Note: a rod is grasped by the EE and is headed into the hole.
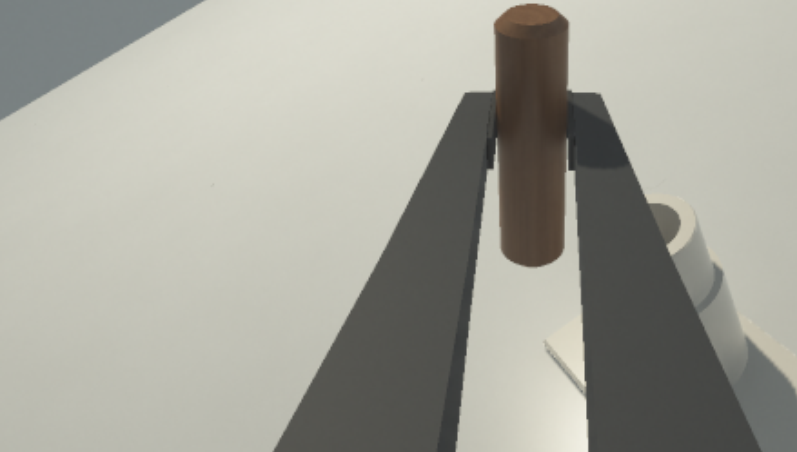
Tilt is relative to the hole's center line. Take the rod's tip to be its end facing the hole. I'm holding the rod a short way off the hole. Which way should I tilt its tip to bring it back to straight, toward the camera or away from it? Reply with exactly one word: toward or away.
toward
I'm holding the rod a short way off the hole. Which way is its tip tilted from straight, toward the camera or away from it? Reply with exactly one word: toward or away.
away
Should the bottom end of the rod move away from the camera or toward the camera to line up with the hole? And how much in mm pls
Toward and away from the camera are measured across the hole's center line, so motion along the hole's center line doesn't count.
away, 6.5 mm
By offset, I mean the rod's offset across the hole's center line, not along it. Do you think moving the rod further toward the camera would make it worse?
Yes
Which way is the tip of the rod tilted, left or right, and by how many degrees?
Left, 19 degrees
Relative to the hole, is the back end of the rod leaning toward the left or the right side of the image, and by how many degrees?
Toward the right side, 19 degrees
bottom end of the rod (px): (532, 251)
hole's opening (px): (643, 228)
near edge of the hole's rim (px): (656, 251)
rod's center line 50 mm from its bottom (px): (531, 46)
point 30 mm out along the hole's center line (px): (605, 125)
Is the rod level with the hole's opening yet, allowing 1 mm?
no
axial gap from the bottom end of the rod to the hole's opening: 11.2 mm
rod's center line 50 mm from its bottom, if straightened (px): (444, 61)
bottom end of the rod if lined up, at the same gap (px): (630, 191)
